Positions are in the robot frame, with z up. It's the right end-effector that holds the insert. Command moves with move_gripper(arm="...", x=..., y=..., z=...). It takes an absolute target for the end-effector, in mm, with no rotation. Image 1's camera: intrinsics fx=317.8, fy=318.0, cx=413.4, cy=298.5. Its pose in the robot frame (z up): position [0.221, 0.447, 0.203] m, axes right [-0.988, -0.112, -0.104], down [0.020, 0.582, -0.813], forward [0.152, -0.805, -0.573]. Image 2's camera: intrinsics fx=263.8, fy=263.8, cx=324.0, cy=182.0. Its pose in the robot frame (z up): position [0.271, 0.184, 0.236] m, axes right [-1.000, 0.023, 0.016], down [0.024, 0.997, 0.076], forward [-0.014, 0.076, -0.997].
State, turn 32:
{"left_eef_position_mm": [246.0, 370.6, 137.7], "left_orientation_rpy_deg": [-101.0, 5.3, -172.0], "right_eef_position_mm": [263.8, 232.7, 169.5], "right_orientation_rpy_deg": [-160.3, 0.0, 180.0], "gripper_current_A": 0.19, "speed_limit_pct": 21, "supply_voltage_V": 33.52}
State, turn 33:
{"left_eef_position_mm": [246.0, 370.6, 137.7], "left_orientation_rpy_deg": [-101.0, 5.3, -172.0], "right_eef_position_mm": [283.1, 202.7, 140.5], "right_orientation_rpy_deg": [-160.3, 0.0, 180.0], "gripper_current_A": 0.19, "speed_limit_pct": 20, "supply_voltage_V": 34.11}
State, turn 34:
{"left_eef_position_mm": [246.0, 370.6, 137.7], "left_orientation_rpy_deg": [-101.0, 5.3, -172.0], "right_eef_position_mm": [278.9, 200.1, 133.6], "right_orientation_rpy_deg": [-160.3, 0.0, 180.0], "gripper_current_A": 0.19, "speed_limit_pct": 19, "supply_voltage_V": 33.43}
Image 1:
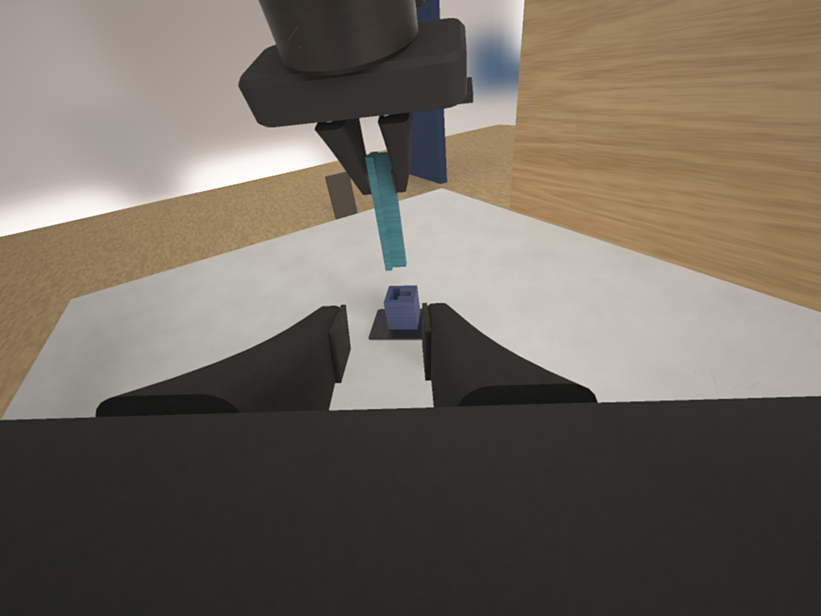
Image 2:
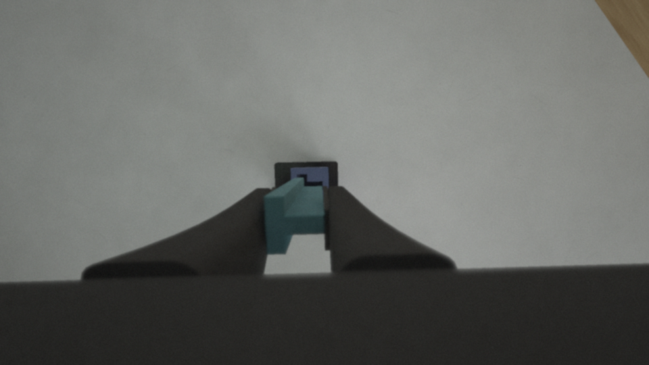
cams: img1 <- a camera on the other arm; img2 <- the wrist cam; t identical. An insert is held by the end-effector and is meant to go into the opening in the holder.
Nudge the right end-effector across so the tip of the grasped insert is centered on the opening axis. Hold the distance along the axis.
move_gripper(arm="right", x=279.2, y=200.1, z=133.6)

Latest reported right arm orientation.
[-160.3, 0.0, 180.0]
